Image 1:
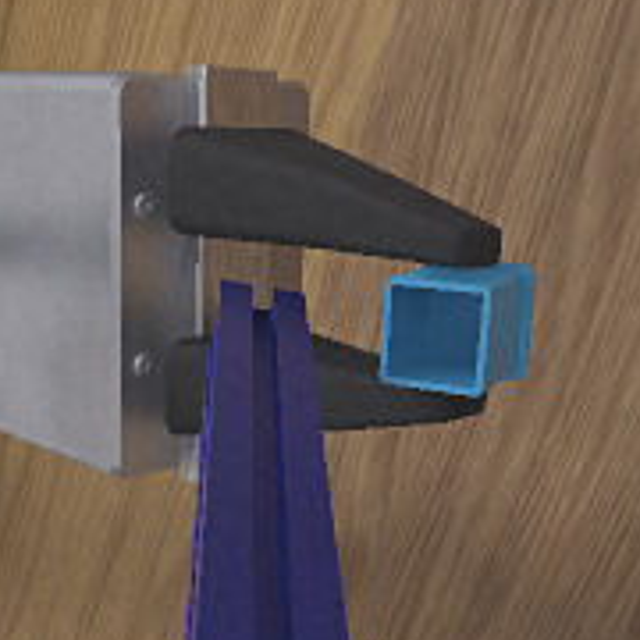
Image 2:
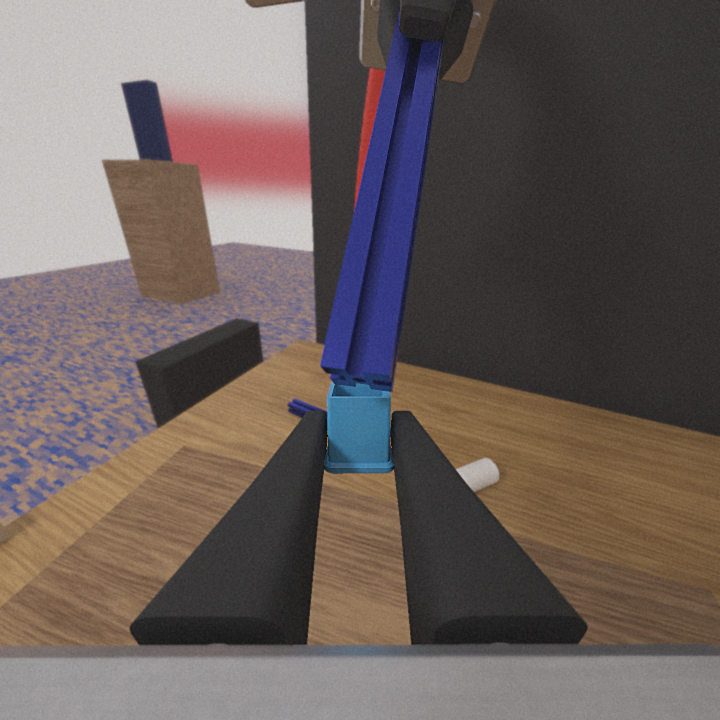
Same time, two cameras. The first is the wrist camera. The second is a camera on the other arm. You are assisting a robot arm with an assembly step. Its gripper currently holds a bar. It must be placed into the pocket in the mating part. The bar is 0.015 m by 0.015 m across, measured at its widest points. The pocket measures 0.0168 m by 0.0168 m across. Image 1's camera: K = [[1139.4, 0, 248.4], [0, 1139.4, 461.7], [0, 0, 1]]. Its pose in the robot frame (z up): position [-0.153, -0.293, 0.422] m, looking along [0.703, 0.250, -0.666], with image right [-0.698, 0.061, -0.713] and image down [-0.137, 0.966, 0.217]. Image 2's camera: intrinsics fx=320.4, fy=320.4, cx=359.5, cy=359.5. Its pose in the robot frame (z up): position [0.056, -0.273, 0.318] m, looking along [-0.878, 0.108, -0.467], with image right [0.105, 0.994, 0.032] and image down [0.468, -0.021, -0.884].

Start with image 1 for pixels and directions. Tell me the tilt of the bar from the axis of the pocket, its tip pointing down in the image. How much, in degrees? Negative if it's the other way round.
-21.1

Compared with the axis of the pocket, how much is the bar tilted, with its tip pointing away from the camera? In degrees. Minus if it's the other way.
22.4

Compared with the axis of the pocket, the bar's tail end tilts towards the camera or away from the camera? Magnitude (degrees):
22.4 deg towards

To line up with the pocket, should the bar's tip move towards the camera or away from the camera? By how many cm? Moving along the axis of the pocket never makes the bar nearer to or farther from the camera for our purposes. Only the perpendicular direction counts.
2.70 cm towards

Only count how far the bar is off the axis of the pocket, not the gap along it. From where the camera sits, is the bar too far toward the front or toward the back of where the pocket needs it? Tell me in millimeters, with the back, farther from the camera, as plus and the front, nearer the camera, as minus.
+27.0 mm

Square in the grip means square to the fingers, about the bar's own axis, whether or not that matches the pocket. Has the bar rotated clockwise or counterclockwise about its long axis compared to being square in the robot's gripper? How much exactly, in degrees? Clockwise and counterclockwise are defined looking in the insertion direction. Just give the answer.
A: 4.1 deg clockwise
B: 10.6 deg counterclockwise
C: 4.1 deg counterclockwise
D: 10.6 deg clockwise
D

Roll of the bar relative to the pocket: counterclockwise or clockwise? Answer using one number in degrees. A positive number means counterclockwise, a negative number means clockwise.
-10.6

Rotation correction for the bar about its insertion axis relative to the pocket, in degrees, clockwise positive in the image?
-10.6

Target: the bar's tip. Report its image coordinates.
(255, 325)

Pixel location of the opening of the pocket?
(433, 336)

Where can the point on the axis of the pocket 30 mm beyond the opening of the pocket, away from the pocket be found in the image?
(366, 366)

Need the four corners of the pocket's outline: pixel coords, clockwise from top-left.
(392, 284), (483, 293), (474, 389), (385, 376)

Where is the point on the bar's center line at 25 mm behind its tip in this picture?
(256, 380)

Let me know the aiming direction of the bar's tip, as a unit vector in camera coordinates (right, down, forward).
[0.00, -0.46, 0.89]

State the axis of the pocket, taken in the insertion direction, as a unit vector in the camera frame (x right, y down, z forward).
[0.48, -0.25, 0.84]

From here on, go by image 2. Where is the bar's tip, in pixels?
(359, 380)

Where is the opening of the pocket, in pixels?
(359, 388)

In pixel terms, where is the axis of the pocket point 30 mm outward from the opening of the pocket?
(359, 295)

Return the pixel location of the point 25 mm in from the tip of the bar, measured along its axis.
(376, 285)

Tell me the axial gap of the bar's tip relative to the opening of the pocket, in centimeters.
1.07

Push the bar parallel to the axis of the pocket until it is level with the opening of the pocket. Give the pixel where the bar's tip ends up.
(359, 424)

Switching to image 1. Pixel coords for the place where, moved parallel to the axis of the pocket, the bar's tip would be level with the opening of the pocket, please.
(282, 317)
